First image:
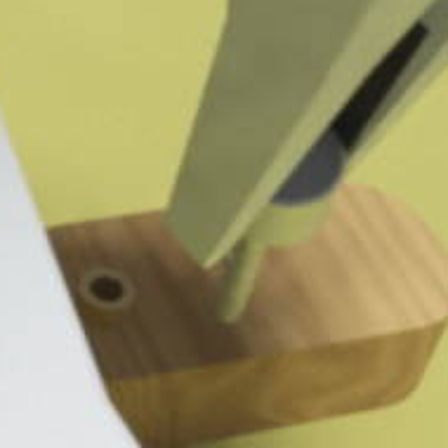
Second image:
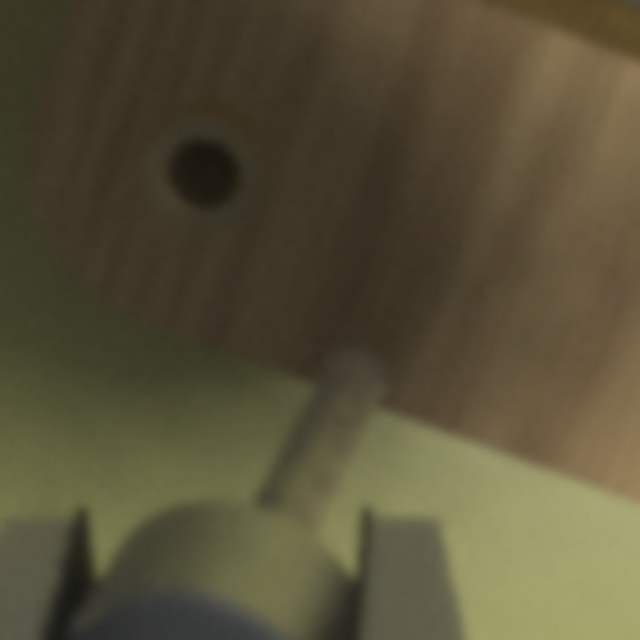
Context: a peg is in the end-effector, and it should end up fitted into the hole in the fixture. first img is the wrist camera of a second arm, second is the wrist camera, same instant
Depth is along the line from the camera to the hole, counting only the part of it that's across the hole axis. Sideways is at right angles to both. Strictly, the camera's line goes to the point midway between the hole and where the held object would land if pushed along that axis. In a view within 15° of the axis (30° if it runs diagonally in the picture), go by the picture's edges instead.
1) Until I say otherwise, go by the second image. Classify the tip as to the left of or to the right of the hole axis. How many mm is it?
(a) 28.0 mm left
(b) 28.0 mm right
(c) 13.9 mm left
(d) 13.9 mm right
d
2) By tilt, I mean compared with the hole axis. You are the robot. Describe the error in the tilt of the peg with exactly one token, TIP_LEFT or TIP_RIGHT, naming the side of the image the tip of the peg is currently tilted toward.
TIP_RIGHT
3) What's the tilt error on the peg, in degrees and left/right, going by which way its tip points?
8° right
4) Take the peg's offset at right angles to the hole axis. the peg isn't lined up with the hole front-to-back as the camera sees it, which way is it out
back, away from the camera
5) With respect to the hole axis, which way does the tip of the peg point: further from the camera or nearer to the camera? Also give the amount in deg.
Nearer, 9°
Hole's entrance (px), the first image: (106, 288)
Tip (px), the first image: (226, 308)
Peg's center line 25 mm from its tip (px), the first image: (259, 216)
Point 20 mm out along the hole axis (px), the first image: (131, 194)
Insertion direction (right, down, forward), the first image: [-0.07, 0.75, 0.66]
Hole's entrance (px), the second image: (202, 175)
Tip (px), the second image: (355, 377)
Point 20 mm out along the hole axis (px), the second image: (163, 270)
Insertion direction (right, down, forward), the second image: [0.00, -0.44, 0.90]
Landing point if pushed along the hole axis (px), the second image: (357, 364)
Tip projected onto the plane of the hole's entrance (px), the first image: (222, 319)
